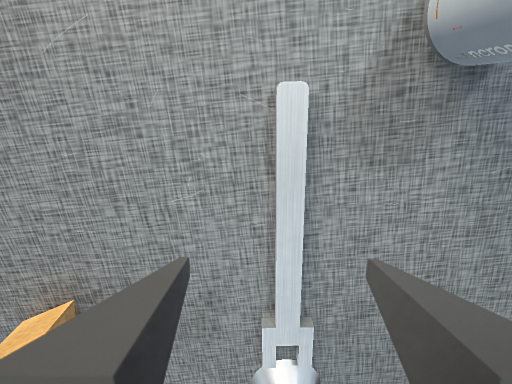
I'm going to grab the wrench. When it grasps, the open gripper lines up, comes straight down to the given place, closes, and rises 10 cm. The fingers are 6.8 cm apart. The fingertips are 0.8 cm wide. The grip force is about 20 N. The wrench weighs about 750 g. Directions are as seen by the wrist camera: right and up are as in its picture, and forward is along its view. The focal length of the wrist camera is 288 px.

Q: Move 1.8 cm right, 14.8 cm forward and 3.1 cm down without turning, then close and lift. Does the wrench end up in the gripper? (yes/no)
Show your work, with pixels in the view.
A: Open fingertips: (247, 257) and (323, 258)
Their height above the table: 0.6 cm
Way in: clear.
The fingers overlap it by 0.7 cm from their tips.
Width at the pads: 2.2 cm
Once gripped, the pads press on it head-on.
Weight: about 750 g
Center of mass: (288, 259), 0.2 cm horizontally from the middle of where it's gripped
The pads can hold that.
Answer: yes

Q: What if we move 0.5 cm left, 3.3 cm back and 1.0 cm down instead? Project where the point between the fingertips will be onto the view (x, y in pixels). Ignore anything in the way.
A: (270, 334)

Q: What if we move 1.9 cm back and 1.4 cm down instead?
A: (283, 326)

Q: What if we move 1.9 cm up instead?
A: (277, 216)

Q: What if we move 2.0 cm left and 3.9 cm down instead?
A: (226, 368)
